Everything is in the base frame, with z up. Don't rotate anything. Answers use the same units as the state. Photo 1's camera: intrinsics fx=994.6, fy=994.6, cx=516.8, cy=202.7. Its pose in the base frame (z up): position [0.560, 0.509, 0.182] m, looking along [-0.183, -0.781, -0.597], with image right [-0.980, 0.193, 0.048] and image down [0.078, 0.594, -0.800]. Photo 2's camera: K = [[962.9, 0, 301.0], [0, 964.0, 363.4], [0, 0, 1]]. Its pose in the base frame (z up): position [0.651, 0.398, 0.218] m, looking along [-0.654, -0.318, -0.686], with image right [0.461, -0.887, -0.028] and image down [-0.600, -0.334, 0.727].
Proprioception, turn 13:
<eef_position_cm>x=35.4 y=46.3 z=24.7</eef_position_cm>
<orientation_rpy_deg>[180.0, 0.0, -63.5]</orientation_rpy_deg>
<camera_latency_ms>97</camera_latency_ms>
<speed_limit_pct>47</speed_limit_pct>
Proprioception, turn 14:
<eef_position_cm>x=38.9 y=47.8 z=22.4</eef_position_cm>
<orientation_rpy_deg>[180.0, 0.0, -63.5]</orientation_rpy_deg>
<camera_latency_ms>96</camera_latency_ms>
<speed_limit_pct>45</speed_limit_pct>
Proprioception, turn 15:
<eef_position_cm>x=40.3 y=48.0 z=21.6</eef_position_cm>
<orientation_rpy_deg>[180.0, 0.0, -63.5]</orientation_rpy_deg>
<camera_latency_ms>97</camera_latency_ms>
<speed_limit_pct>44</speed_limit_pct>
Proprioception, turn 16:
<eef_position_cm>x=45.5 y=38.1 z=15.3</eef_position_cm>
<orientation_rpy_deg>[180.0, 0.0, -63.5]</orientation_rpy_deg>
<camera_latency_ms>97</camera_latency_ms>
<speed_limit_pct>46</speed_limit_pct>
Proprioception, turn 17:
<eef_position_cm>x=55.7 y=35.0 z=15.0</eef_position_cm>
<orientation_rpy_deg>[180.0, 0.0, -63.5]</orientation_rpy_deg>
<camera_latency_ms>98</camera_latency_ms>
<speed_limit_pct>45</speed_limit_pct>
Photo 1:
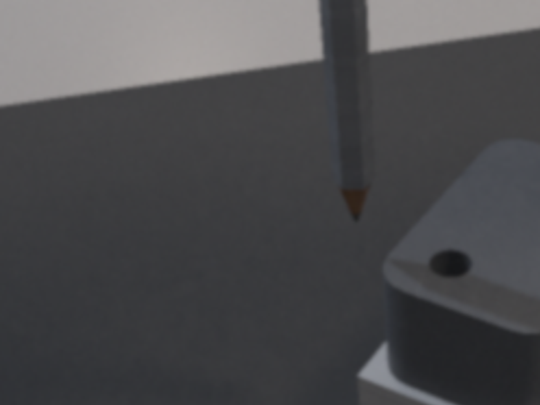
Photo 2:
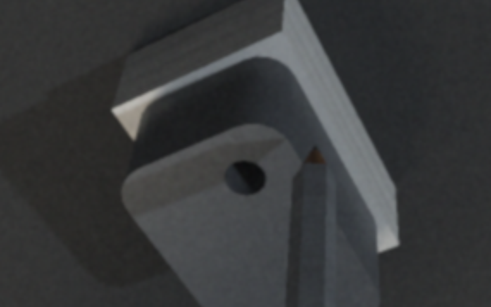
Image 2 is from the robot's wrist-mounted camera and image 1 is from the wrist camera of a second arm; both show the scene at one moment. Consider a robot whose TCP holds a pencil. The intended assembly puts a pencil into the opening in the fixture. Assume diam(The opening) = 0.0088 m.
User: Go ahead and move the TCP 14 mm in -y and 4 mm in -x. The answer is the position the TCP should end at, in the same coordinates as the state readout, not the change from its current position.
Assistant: x=55.3 y=33.6 z=15.0

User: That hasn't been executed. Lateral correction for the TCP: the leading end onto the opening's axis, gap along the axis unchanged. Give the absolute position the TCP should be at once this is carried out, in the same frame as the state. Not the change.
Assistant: x=53.9 y=35.7 z=15.0
